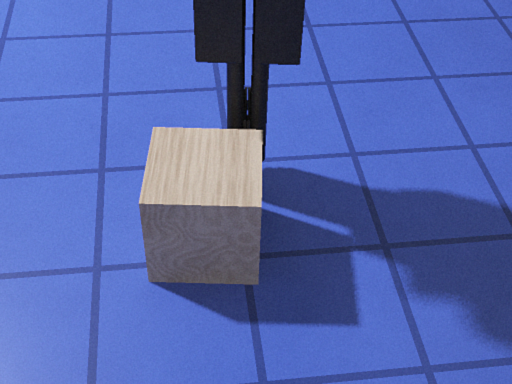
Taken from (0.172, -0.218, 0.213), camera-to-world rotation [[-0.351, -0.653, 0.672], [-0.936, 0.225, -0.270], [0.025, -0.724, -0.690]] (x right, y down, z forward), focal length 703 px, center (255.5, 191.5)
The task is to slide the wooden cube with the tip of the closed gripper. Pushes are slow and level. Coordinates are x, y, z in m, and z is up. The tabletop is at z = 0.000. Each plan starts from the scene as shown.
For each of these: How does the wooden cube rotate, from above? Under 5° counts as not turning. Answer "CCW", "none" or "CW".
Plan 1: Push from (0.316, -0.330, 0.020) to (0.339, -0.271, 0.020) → CW
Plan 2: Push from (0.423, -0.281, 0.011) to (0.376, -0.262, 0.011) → CCW
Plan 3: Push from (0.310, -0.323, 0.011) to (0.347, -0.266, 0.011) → CW
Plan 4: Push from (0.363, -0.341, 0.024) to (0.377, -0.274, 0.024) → CCW
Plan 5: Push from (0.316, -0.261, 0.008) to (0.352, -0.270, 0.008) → none
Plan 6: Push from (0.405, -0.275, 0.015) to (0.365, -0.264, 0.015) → CCW
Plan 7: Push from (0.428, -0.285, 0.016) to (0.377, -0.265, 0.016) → CCW
